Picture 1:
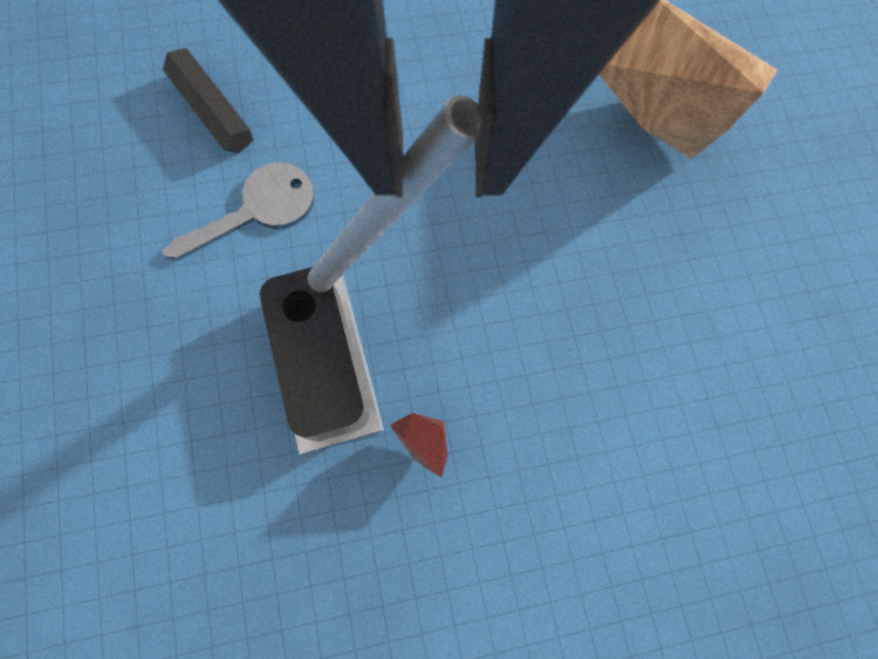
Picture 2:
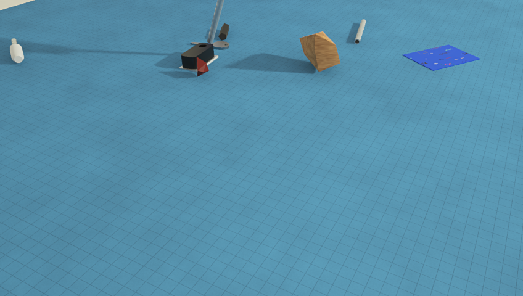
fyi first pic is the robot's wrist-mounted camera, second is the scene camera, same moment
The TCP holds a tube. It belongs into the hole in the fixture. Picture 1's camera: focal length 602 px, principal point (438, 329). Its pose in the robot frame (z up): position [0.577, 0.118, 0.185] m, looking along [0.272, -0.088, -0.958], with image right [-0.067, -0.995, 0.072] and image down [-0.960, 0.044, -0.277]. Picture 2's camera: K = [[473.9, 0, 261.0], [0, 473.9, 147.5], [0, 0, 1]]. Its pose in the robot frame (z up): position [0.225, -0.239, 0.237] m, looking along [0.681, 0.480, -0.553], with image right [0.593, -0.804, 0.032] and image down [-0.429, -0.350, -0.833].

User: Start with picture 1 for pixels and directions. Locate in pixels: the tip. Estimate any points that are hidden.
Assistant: (320, 279)
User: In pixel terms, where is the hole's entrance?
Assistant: (298, 306)
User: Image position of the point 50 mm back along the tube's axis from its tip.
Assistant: (380, 211)
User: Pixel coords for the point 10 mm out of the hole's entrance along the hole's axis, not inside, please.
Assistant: (290, 295)
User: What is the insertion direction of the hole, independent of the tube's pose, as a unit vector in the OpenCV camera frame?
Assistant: [0.00, 0.26, 0.97]
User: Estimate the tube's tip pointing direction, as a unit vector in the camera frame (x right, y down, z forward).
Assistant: [-0.43, 0.22, 0.88]
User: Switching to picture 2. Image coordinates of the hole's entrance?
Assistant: (202, 46)
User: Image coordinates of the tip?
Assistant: (210, 41)
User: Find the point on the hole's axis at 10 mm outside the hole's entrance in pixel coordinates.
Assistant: (202, 38)
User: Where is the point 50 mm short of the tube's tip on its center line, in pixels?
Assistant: (219, 7)
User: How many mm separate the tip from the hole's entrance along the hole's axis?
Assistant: 5.2 mm
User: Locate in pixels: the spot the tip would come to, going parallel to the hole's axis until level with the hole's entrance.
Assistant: (210, 45)
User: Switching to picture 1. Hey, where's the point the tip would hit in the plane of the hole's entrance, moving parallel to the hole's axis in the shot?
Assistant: (323, 285)
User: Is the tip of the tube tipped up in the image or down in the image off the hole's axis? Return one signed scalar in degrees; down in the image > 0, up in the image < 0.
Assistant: -1
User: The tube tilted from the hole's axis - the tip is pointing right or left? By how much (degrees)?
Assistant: left, 26 degrees
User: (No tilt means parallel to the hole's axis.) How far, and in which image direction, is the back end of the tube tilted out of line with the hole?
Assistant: 26° to the right
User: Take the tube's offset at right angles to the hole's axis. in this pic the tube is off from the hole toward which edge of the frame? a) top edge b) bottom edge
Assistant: a
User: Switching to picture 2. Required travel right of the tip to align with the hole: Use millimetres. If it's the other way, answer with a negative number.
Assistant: -9.3
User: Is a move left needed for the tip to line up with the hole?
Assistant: yes
